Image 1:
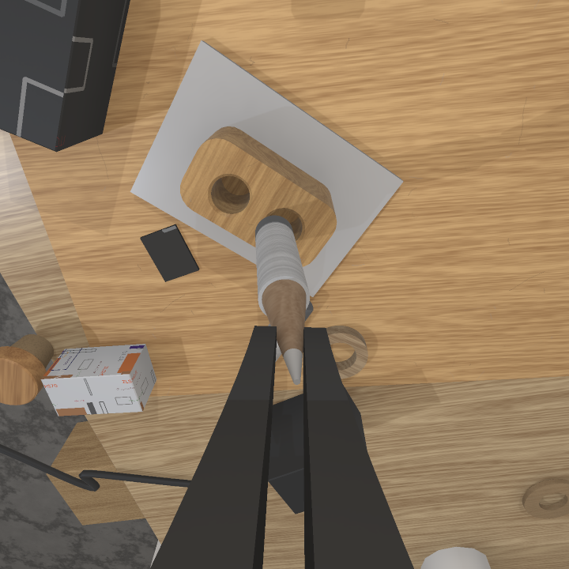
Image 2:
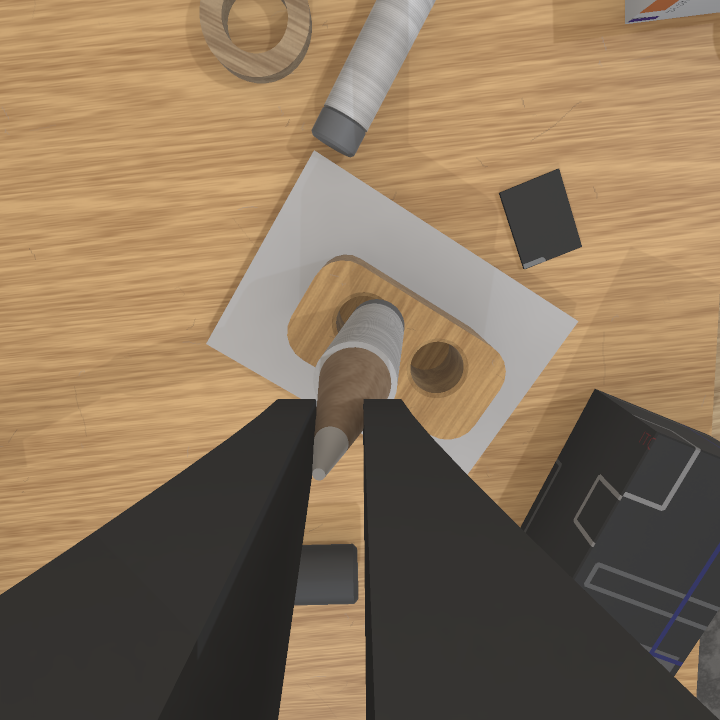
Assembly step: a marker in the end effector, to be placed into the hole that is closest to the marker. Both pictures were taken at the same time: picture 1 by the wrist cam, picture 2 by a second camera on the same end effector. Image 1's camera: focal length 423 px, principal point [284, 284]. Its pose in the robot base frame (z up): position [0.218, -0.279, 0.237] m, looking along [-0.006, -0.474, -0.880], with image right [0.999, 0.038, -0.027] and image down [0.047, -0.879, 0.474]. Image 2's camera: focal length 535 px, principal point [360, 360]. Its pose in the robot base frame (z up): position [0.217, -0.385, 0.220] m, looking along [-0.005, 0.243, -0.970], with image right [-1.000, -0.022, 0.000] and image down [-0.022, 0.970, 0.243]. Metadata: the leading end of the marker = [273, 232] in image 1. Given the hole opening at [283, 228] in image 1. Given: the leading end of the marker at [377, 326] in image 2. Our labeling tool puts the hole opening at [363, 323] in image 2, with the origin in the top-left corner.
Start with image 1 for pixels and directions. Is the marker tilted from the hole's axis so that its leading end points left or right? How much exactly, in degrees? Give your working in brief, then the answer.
Leading end at [273, 232]
50 mm back along its center line: [281, 280]
If it were straight, that would be at [267, 281]
The difference has a component of 13.9 px right
At about 2.68 px/mm, that's 13.9 / 2.68 = 5.2 mm
Its rear end leans asin(5.2 / 50) = 6° that way, so its leading end points left
Final answer: Left, 6 deg
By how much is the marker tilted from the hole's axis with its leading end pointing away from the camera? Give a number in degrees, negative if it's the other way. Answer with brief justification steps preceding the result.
If it were straight, the marker would be seen about 22° from end-on
It's seen about 21° from end-on
Its rear end leans 22 - 21 = 1° towards the camera, so its leading end points away from the camera
Final answer: 1
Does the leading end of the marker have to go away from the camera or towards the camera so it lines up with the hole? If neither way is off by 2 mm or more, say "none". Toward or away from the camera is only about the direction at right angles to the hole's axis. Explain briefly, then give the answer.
Leading end at [273, 232], hole at [283, 228]
Gap along the axis ≈ 5.1 mm
Pushed straight in, it lands at [274, 228]
Its miss has a component of 1.0 px away from the camera
Scale that way ≈ 1.93 px/mm
Offset = 1.0 / 1.93 = 0.5 mm
Final answer: none
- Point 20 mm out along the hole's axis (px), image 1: [282, 244]
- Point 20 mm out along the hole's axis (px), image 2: [363, 335]
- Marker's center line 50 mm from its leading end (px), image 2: [361, 365]
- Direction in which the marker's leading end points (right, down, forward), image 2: [0.10, -0.25, 0.96]
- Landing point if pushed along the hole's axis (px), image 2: [376, 323]
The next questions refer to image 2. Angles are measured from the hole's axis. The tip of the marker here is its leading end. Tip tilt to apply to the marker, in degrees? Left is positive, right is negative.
+6°
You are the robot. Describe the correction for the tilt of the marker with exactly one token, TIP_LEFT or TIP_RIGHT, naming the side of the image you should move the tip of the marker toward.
TIP_LEFT
